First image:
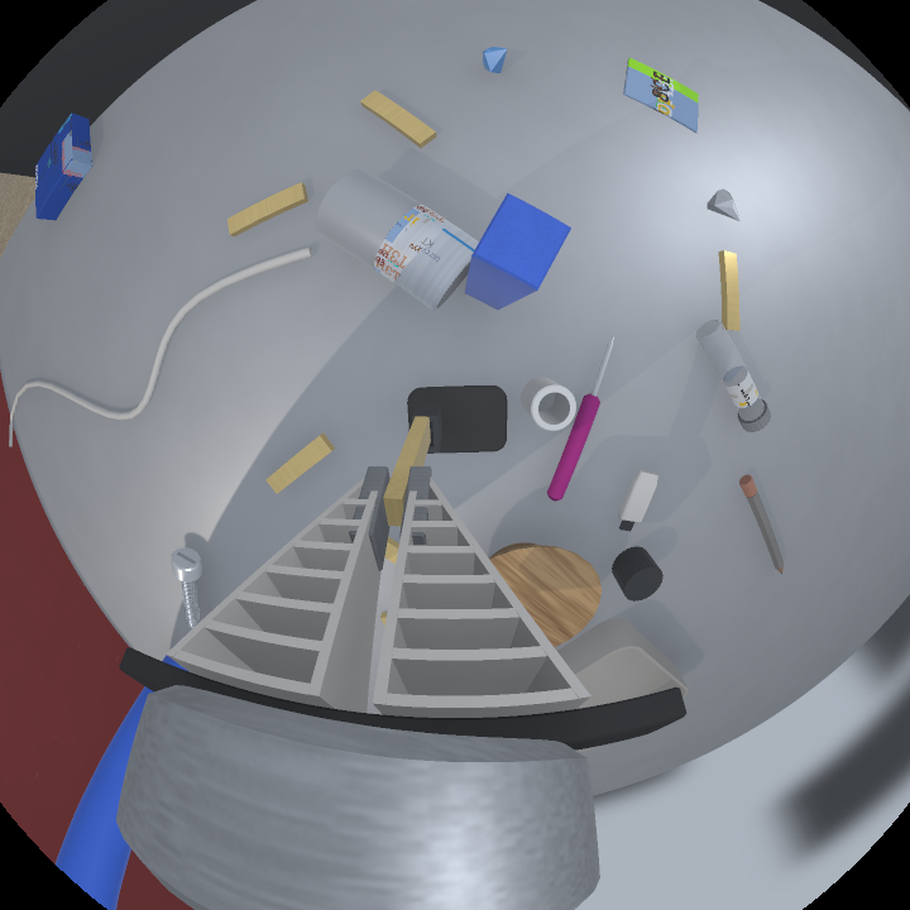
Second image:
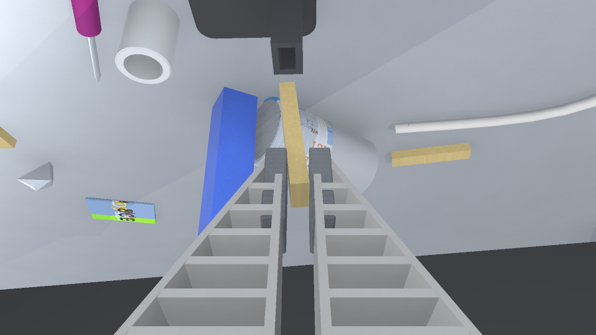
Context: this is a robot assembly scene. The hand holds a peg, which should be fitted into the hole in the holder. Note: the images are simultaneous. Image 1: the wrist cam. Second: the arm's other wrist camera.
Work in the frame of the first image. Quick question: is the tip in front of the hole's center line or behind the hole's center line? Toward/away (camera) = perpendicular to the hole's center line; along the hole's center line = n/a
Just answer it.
in front
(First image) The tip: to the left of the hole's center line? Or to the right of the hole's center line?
left
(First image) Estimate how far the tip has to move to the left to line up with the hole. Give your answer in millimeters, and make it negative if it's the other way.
-1.6
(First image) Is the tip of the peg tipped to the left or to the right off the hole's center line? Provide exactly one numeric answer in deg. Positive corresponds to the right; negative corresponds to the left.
0
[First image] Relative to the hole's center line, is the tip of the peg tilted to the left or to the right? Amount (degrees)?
0°
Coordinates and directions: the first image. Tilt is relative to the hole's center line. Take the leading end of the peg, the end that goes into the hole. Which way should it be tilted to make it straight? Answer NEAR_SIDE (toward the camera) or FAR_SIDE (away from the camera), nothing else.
FAR_SIDE
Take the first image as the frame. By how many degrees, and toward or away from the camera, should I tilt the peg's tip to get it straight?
15 degrees, away from the camera.
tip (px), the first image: [423, 428]
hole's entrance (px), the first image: [425, 434]
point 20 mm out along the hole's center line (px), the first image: [420, 452]
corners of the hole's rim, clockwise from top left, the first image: [418, 422], [432, 421], [433, 447], [419, 447]
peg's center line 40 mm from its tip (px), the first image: [397, 505]
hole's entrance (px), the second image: [287, 59]
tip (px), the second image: [287, 94]
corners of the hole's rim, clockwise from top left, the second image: [278, 48], [295, 48], [296, 69], [280, 69]
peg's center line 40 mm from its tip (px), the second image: [298, 186]
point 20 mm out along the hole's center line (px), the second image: [286, 108]
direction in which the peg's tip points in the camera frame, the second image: [-0.09, -0.73, 0.68]
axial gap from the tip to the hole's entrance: 10.3 mm
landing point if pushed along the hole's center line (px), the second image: [287, 70]
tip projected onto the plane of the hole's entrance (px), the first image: [425, 421]
